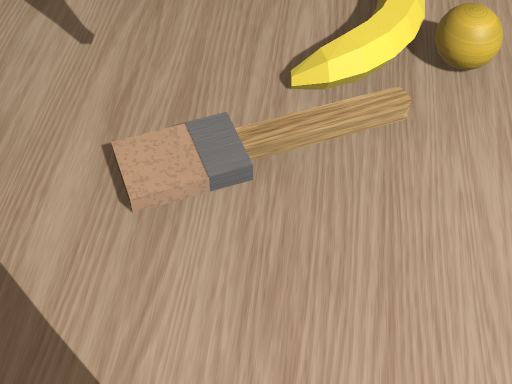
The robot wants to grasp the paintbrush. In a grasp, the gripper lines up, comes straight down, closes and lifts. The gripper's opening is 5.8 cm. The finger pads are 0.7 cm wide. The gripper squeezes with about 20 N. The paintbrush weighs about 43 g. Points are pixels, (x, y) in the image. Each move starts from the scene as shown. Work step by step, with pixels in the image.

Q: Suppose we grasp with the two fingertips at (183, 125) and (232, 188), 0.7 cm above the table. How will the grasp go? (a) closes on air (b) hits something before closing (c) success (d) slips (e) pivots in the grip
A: Way in: clear.
The fingers overlap it by 0.6 cm from their tips.
Width at the pads: 4.7 cm
Once gripped, the pads press on it about 10° from head-on.
Weight: about 43 g
Center of mass: (241, 144), 2.4 cm horizontally from the middle of where it's gripped
The pads can hold that.
Answer: c

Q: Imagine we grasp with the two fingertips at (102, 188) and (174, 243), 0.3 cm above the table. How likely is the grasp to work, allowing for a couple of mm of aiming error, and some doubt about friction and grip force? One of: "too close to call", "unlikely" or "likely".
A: Way in: clear.
The fingers overlap it by 0.9 cm from their tips.
They only catch its edge, so the first finger pushes it aside.
Answer: unlikely

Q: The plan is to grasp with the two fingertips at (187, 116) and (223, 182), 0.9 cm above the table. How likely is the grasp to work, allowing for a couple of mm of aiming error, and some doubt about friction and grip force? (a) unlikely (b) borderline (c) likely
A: Way in: clear.
The fingers overlap it by 0.4 cm from their tips.
Width at the pads: 4.6 cm
Once gripped, the pads press on it head-on.
Weight: about 43 g
Center of mass: (241, 144), 2.2 cm horizontally from the middle of where it's gripped
The pads can hold that.
Answer: c

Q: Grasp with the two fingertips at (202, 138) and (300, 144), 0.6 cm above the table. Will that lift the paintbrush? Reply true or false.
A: Way in: a finger hits the paintbrush at (201, 125).
Answer: false

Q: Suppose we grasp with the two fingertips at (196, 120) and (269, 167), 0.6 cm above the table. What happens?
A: Way in: clear.
The fingers overlap it by 0.7 cm from their tips.
Width at the pads: 4.0 cm
Once gripped, the pads press on it about 25° from head-on.
Weight: about 43 g
Center of mass: (241, 144), 0.7 cm horizontally from the middle of where it's gripped
The pads can hold that.
Answer: It's held firmly, and lifts cleanly.
